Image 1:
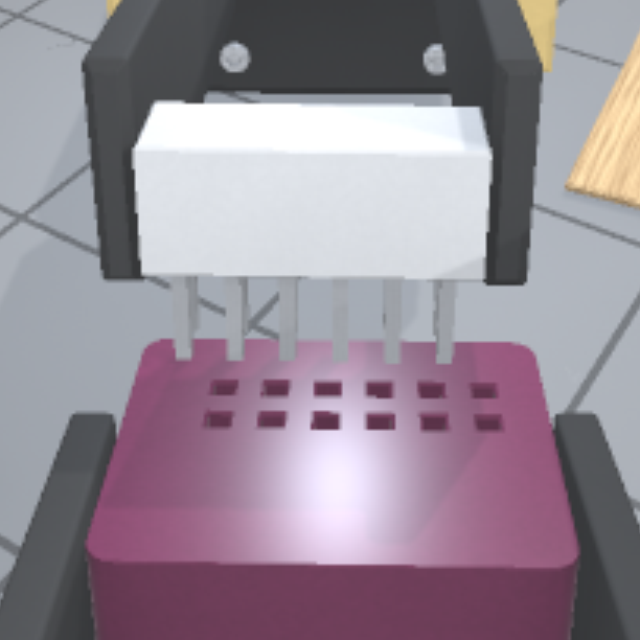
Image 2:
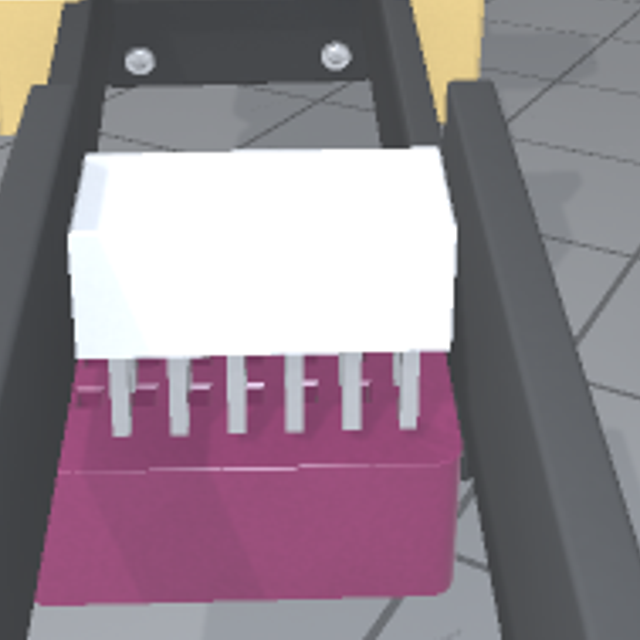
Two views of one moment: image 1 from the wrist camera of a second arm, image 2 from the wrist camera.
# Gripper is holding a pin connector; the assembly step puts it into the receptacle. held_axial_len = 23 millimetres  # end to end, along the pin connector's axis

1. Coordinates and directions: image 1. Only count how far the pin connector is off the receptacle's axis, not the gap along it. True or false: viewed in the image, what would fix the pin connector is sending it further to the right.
True
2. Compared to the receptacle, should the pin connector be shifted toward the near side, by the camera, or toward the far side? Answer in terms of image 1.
Toward the near side, 6.6 mm.
